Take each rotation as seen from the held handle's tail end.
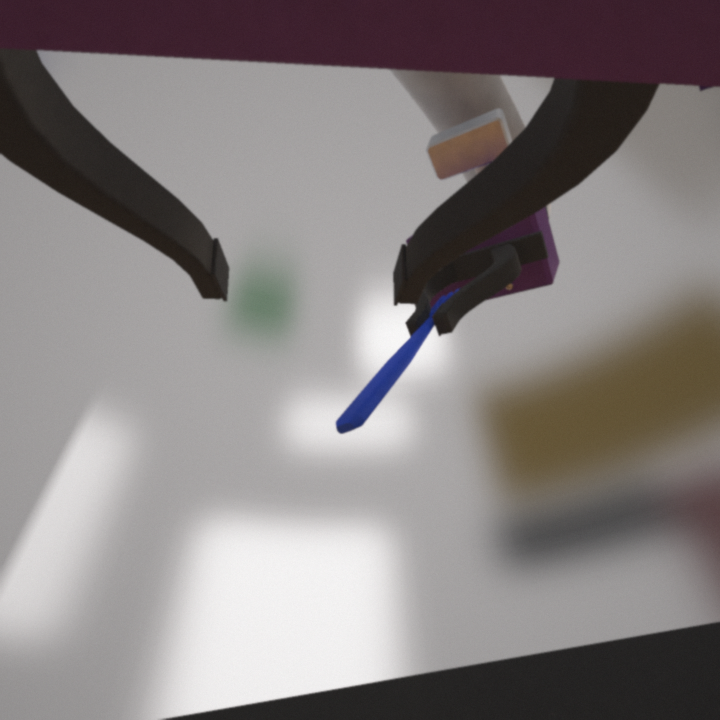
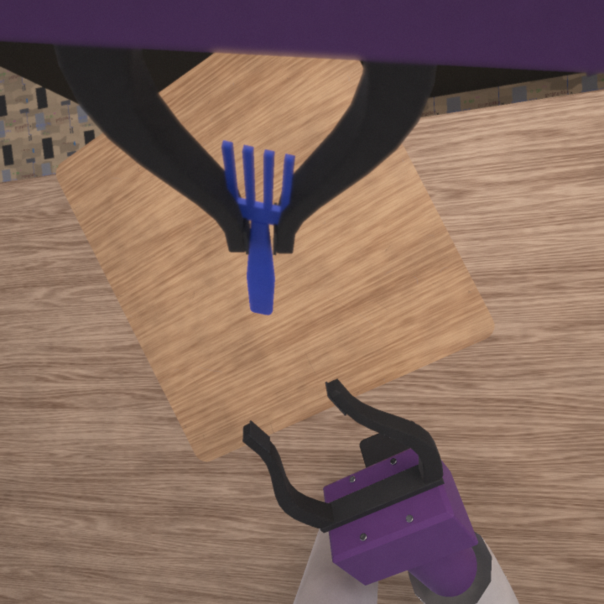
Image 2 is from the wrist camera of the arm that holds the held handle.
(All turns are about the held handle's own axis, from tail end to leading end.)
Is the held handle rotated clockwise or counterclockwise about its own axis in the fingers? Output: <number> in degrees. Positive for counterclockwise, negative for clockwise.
-10.8
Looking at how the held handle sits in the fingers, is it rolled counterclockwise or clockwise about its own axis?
clockwise
